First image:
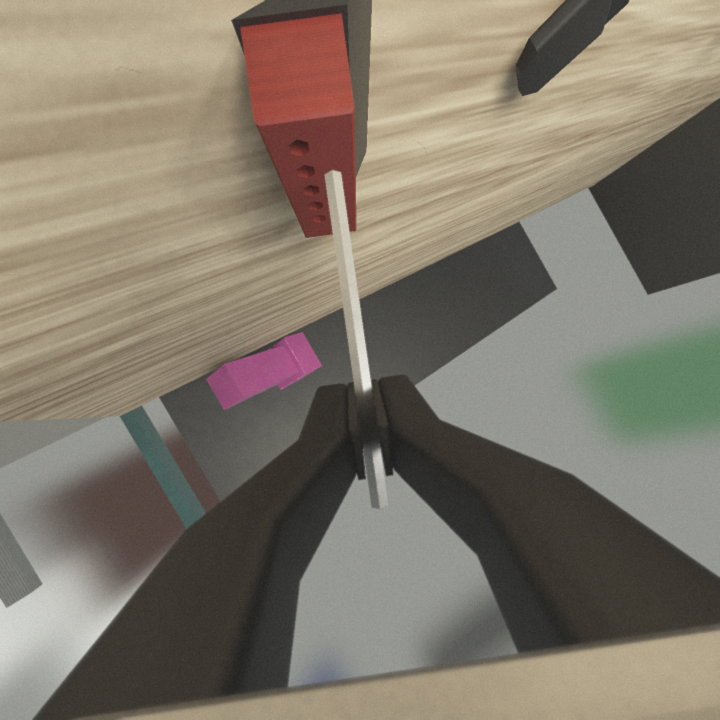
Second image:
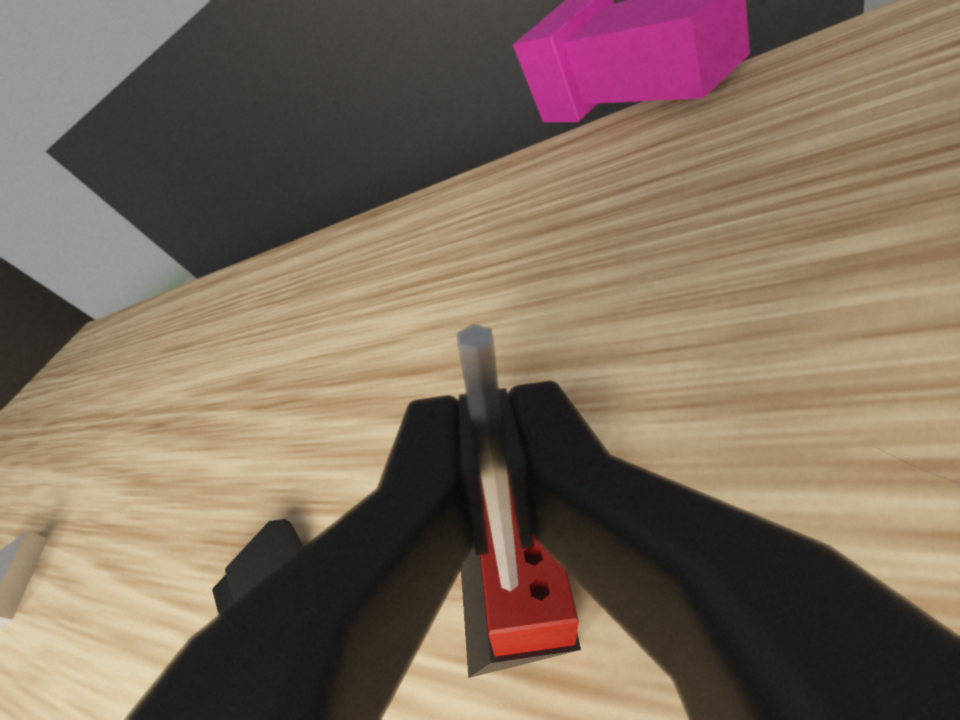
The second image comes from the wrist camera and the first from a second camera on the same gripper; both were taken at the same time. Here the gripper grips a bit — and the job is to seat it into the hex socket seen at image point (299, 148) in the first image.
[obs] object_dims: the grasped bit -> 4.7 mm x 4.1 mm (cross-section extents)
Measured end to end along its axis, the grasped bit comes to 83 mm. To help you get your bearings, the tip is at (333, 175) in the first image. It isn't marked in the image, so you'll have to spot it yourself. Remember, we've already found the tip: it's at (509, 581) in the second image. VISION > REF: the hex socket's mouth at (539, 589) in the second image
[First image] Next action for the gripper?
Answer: Tilt the bit's rear end 2 degrees further from the camera, pivoting on its tip. Shift the bit 7.4 mm to the left. Then slide it straight in.
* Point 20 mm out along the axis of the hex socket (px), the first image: (310, 227)
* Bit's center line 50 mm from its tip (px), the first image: (360, 372)
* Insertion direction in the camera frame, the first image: [-0.14, -0.99, -0.01]
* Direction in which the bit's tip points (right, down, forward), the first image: [-0.14, -0.99, 0.02]
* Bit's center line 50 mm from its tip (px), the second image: (494, 479)
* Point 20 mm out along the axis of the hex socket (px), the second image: (538, 557)
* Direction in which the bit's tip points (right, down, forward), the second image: [0.09, 0.69, 0.72]
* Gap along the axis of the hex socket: 7.9 mm
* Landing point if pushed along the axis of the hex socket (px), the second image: (510, 592)
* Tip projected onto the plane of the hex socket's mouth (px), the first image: (328, 144)
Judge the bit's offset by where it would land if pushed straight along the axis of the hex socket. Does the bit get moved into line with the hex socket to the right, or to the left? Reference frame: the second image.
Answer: right
